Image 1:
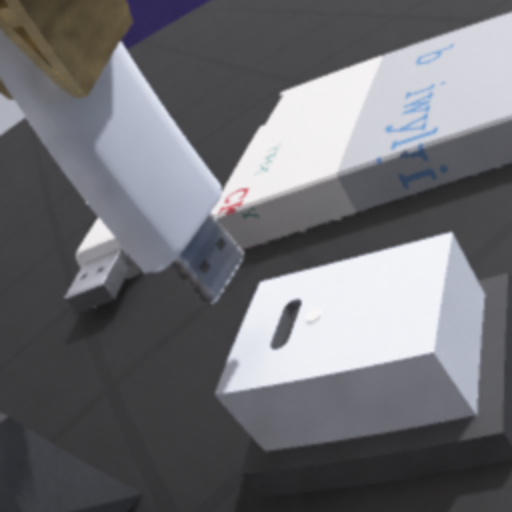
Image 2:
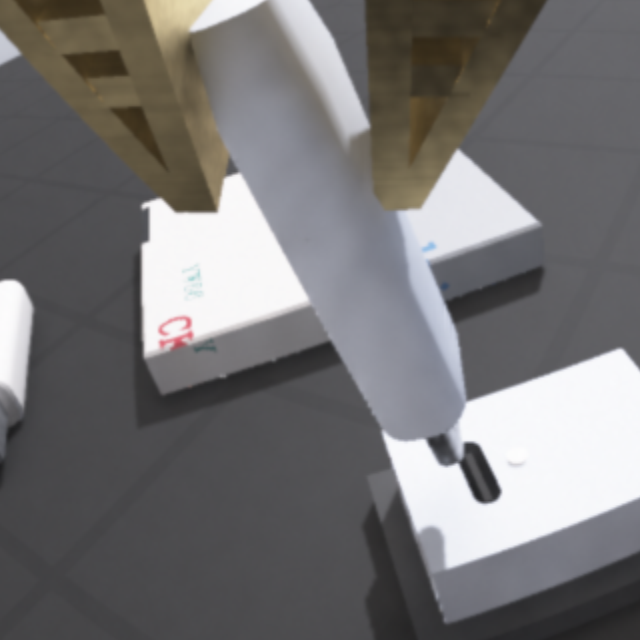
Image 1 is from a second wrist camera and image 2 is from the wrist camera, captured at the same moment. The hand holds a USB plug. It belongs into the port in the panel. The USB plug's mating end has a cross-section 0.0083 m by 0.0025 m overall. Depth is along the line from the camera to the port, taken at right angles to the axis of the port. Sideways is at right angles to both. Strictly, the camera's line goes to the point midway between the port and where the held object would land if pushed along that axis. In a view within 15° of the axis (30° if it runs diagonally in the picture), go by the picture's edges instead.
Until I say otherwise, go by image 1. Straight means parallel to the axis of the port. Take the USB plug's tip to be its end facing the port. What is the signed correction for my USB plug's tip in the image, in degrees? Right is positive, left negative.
-8°
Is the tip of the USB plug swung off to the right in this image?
Yes.
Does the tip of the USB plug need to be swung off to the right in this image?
No.
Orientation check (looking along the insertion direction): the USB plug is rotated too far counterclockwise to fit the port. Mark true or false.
False
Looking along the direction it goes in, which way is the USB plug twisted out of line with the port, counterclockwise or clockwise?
It's twisted 13° clockwise out of line.
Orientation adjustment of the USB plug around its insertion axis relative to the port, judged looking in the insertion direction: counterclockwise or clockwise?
counterclockwise
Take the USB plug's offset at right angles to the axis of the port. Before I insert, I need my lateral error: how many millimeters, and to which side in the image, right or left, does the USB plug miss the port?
2.9 mm, left
